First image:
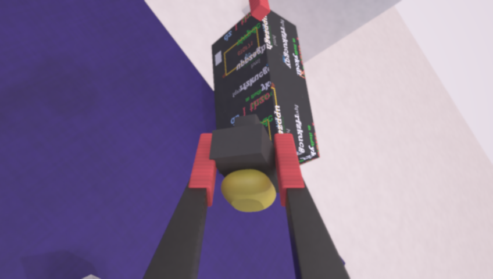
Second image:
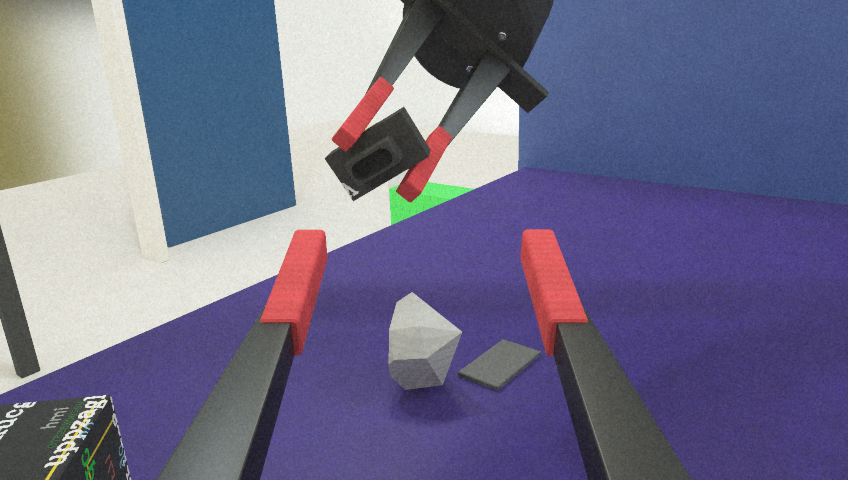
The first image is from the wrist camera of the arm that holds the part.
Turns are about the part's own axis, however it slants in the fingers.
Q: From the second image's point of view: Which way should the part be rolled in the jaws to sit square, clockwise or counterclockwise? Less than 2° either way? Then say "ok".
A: counterclockwise
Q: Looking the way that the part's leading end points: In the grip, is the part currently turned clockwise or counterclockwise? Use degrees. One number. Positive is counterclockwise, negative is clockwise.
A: 18
